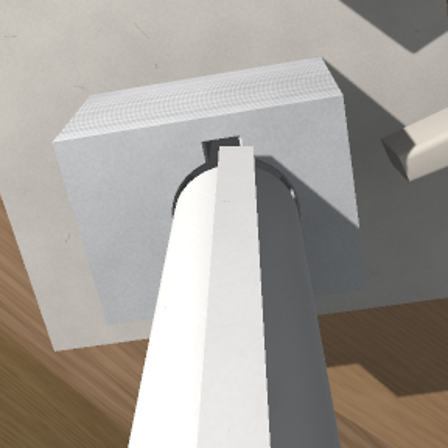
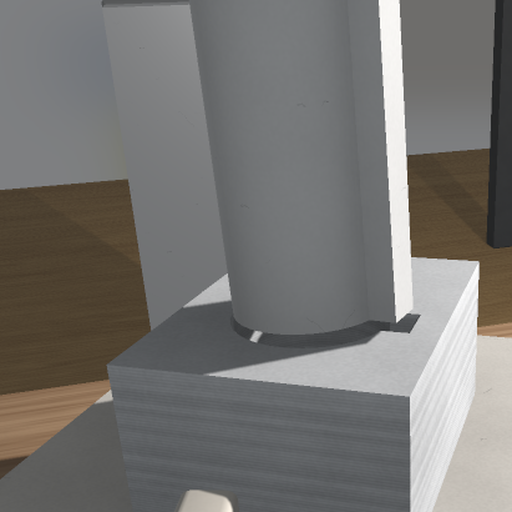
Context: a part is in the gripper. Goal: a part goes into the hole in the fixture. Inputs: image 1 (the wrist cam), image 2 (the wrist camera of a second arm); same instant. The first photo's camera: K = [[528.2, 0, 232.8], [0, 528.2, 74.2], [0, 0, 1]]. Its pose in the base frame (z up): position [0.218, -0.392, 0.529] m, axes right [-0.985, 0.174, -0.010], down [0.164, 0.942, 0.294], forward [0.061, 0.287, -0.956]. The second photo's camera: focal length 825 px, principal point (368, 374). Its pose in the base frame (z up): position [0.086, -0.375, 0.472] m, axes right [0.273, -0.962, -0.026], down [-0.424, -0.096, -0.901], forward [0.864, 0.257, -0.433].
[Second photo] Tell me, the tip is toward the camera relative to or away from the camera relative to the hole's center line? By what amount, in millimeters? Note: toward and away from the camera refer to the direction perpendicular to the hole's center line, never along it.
0.0 mm
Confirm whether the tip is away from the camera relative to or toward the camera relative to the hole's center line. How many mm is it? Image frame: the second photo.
0.0 mm
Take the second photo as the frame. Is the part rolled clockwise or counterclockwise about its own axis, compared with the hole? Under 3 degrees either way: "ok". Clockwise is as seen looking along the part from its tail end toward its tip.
clockwise
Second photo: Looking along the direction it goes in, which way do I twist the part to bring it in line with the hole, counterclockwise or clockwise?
Twist it 10° counterclockwise.
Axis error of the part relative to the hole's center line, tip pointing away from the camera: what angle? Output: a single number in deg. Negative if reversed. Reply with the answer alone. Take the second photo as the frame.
-1
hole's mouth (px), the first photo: (236, 214)
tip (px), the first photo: (236, 219)
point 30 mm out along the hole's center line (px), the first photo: (235, 297)
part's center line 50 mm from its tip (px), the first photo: (234, 403)
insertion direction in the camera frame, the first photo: [0.01, -0.29, 0.96]
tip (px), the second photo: (311, 305)
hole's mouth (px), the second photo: (312, 315)
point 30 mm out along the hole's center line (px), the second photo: (303, 163)
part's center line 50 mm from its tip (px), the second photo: (284, 34)
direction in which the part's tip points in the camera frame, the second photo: [0.06, 0.91, 0.42]
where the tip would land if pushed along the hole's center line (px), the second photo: (311, 315)
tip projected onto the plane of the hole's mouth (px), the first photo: (236, 214)
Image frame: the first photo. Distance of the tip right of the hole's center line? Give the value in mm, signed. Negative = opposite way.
0.0
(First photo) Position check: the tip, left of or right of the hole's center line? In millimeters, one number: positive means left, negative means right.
0.0
